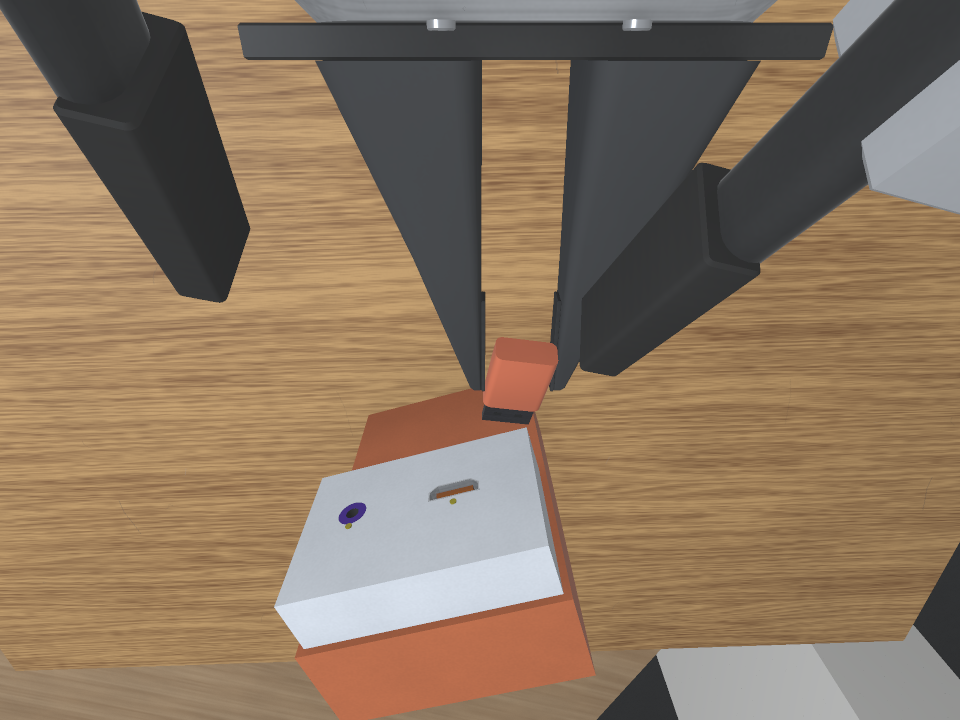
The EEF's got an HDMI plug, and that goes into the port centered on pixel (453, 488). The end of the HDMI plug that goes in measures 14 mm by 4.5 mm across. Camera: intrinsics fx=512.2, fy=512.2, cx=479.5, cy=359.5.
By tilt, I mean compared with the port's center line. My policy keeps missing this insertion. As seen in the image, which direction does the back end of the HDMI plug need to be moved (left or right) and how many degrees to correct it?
Left, 17.7 degrees

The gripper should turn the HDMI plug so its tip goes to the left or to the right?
So the tip goes to the right.

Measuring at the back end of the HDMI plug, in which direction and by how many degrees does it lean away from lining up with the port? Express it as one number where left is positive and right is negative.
-17.7°

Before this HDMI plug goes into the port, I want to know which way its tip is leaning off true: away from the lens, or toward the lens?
Away from the lens

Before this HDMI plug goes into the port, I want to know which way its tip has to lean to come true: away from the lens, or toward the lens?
Toward the lens

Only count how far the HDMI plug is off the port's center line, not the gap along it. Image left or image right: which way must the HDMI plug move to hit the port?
Image left

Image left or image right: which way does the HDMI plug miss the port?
Image right

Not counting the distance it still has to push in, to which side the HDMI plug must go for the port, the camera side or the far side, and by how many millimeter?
To the camera side, 7.7 mm.

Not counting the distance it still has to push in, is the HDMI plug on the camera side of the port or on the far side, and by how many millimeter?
On the far side, 7.7 mm.

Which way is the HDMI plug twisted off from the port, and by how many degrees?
Clockwise, 4.5°

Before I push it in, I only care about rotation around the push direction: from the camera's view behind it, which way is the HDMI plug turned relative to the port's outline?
Clockwise
